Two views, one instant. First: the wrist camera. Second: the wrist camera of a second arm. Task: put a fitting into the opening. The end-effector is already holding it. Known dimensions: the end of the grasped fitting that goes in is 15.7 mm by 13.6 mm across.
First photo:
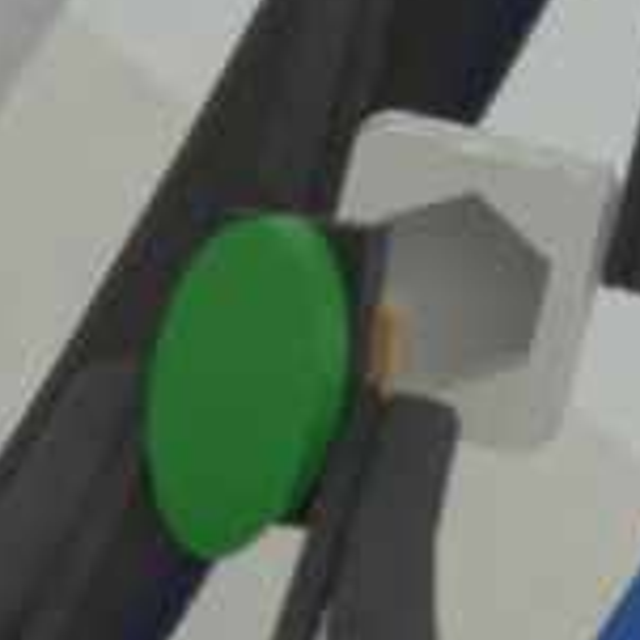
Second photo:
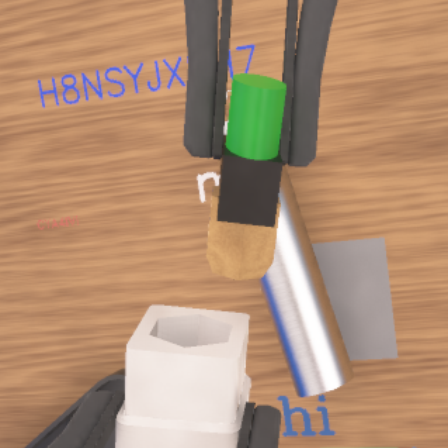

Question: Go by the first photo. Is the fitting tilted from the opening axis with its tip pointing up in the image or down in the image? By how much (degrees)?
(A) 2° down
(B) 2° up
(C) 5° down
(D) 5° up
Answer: A
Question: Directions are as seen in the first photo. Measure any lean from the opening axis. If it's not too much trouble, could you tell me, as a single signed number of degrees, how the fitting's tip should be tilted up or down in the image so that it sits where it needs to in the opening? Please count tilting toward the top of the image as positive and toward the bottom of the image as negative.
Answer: +2°
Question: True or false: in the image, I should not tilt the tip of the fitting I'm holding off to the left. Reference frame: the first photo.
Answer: False
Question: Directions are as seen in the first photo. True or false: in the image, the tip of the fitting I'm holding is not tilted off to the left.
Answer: True
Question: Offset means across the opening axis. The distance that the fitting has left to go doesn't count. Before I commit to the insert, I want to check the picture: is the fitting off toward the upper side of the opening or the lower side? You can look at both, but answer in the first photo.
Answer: It's off toward the lower side in the picture.
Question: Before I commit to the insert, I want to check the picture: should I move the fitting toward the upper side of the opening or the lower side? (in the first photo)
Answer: Move it toward the upper side in the picture.
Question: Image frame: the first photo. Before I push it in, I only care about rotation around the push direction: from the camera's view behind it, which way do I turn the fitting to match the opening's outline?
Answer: Clockwise
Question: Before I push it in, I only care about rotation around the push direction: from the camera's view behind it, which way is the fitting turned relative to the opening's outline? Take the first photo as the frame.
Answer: Counterclockwise
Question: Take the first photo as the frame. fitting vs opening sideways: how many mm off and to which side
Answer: 8.9 mm, left
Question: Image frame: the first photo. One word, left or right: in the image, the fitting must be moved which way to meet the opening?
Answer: right
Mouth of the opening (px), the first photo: [449, 293]
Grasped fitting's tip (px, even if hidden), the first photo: [327, 343]
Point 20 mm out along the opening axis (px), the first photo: [432, 315]
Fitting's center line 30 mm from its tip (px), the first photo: [259, 377]
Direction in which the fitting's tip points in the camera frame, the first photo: [-0.07, 0.03, 1.00]
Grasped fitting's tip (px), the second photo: [237, 270]
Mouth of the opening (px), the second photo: [192, 329]
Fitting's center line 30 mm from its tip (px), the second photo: [254, 128]
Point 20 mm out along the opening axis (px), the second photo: [197, 237]
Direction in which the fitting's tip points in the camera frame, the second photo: [-0.17, 0.93, 0.34]
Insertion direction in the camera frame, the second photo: [-0.13, 0.94, 0.32]
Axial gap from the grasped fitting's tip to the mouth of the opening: 12.4 mm
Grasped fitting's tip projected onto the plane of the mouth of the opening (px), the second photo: [233, 324]
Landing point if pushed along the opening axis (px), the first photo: [344, 327]
